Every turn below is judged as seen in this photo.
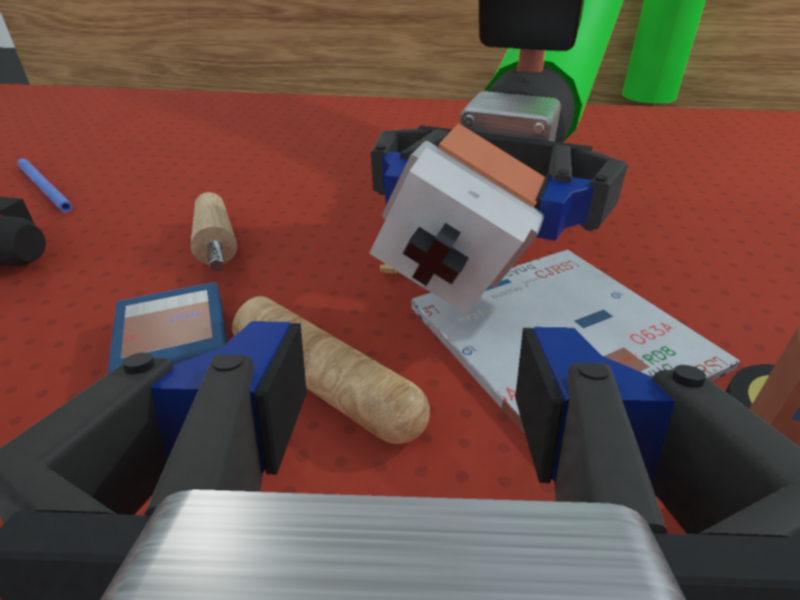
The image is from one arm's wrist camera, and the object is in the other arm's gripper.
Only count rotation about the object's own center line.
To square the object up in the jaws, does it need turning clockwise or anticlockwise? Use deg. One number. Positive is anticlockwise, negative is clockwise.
+25
